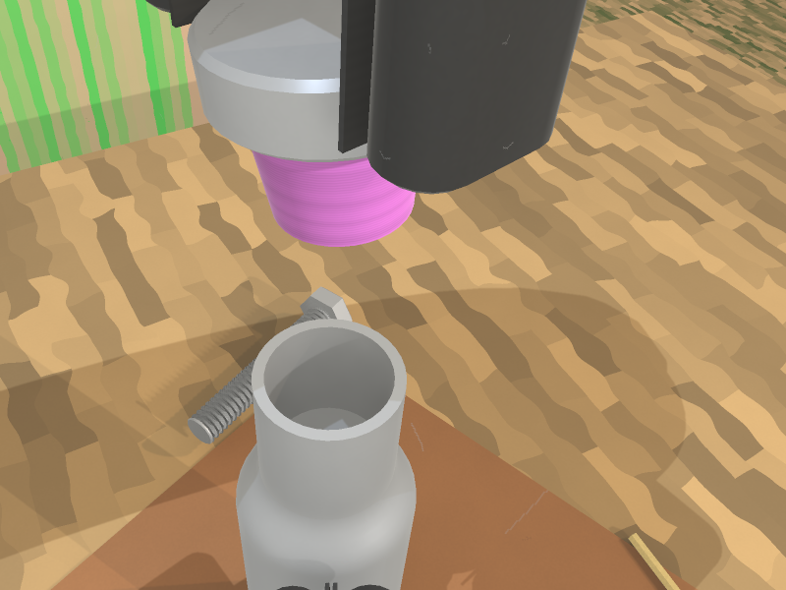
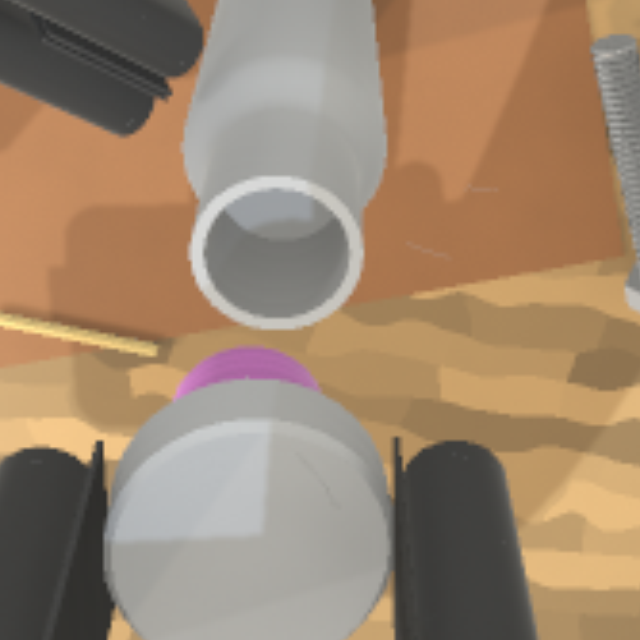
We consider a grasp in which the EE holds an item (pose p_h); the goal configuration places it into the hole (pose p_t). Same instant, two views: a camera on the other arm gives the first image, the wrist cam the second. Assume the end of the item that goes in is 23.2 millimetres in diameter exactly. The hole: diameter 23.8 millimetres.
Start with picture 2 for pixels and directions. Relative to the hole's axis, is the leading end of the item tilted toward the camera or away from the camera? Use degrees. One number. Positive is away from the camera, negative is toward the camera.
4
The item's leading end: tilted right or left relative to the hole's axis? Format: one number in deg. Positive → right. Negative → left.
-4
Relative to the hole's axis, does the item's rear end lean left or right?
Right
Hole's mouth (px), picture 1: (329, 375)
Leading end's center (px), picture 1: (343, 200)
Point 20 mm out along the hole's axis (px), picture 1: (331, 298)
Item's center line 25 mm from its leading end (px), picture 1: (327, 30)
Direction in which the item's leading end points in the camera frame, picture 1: [0.03, 0.71, 0.70]
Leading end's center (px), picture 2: (247, 416)
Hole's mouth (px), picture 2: (276, 254)
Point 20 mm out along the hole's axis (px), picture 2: (271, 324)
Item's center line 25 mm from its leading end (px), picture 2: (250, 544)
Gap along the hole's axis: 4.16 cm
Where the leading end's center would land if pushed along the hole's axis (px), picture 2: (263, 254)
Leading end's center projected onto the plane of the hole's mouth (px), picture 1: (336, 383)
